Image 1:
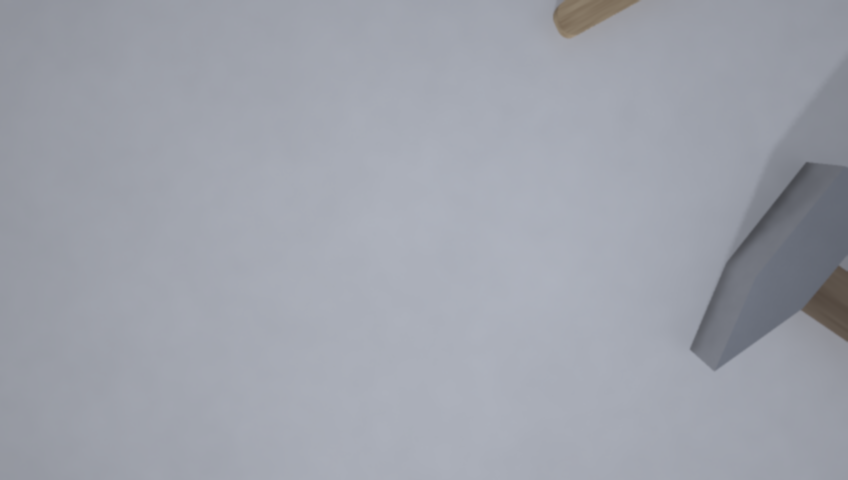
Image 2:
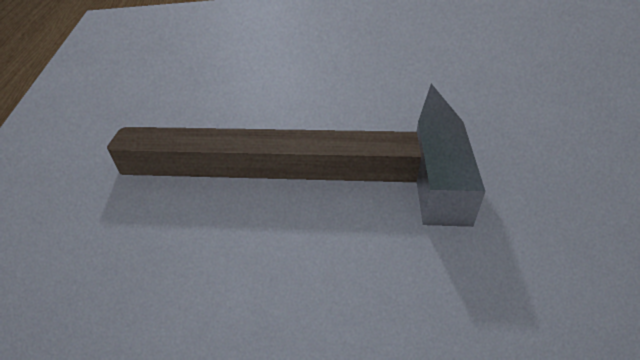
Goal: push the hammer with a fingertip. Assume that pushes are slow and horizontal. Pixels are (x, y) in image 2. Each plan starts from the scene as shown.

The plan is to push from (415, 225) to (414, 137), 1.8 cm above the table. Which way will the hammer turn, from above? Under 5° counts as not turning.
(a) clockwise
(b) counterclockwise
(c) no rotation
a

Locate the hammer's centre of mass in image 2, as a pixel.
(421, 156)

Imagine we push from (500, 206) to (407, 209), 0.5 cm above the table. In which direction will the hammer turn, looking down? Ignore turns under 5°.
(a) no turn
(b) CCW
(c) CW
c

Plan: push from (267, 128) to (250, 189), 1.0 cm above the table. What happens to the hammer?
It slides, and turns counterclockwise by about 25° (seen from above).

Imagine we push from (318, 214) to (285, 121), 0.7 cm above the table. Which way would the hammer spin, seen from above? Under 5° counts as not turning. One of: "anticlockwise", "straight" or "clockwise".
clockwise

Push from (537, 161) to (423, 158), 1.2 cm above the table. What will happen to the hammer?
It slides along with almost no turn.

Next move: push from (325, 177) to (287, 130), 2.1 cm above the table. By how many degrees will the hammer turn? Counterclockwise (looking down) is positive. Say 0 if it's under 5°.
-19

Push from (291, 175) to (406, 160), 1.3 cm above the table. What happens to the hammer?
It slides, and turns clockwise by about 20° (seen from above).

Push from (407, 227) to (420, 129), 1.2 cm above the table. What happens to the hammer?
It slides, and turns clockwise by about 15° (seen from above).
